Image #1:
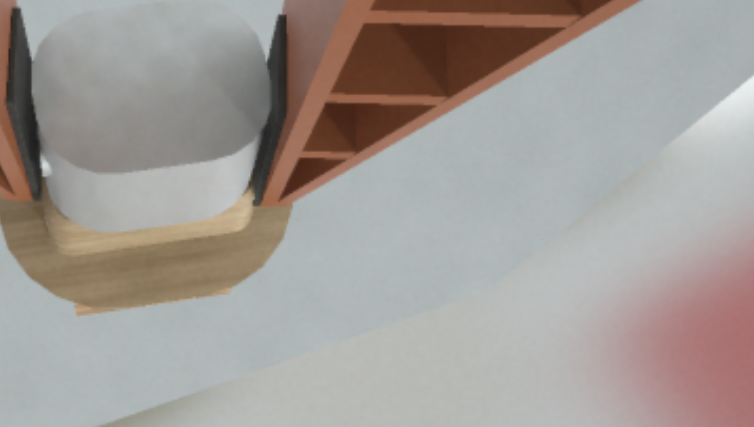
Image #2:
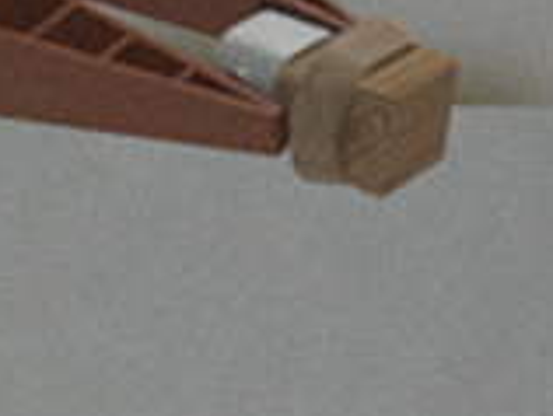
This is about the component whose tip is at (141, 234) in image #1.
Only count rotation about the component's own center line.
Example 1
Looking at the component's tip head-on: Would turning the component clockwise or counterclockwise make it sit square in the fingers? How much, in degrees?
Counterclockwise, 11 degrees
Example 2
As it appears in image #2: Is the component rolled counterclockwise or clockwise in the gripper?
Clockwise
